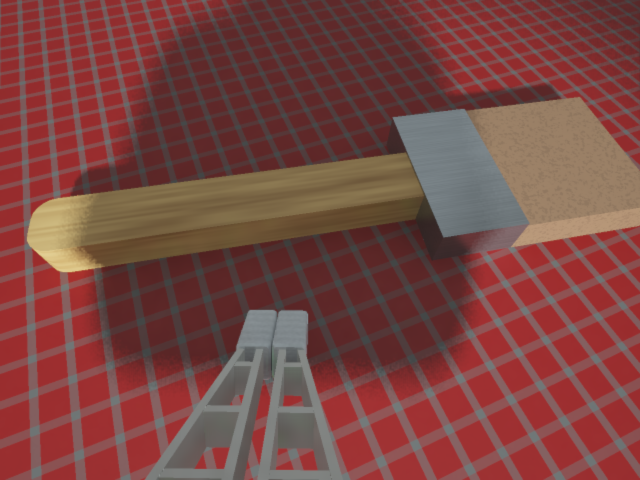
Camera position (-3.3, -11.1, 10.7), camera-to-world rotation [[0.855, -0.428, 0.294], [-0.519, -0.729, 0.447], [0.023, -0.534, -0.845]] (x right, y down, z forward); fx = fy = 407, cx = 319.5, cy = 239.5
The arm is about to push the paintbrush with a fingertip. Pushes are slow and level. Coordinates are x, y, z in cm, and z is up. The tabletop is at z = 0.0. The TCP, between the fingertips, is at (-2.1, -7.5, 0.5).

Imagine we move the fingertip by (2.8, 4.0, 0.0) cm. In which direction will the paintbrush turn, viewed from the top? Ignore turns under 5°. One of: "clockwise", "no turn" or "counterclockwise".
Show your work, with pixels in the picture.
The push goes from (278, 325) to (295, 181).
In the picture, it goes mostly up.
The center of mass is at (409, 185).
The push's line passes left of the center of mass.
Pushing up, left of the center of mass, turns it clockwise.
Answer: clockwise
